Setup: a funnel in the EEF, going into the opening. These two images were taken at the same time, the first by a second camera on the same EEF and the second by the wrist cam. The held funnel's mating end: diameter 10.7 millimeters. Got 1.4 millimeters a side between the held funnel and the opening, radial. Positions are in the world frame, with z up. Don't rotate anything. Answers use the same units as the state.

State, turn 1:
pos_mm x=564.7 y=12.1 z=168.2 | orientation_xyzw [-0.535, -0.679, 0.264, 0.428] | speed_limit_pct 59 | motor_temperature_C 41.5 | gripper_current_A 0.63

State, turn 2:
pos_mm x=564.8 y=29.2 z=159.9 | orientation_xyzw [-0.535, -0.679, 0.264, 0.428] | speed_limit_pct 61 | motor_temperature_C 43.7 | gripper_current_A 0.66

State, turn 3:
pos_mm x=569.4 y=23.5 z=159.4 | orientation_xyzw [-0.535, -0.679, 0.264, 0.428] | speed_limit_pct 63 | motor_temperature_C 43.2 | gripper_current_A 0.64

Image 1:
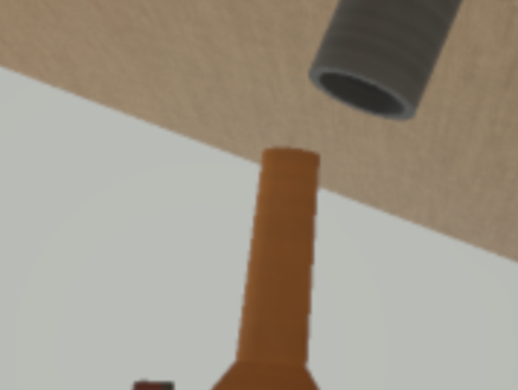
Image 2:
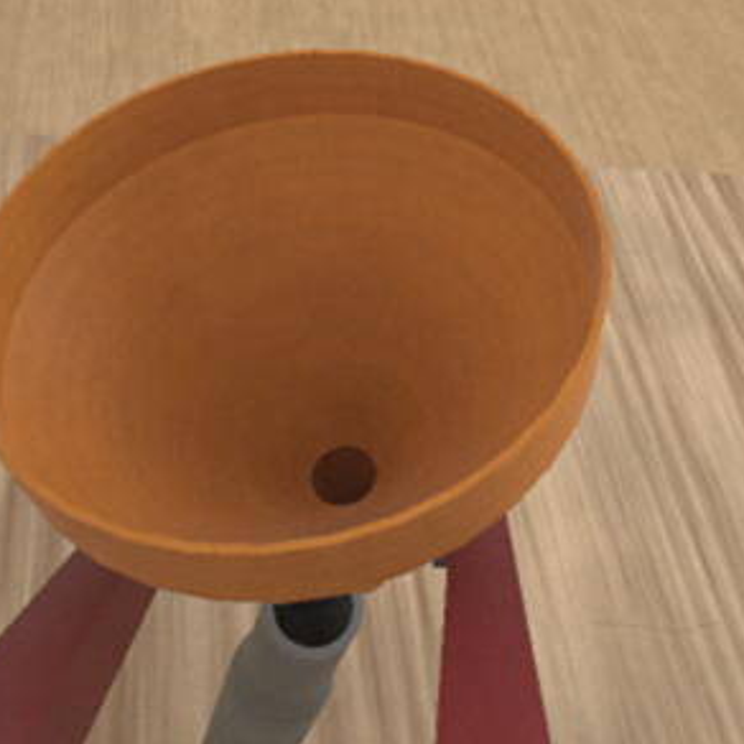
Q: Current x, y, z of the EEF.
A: x=569.4 y=23.5 z=159.4

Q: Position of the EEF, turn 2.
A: x=564.8 y=29.2 z=159.9
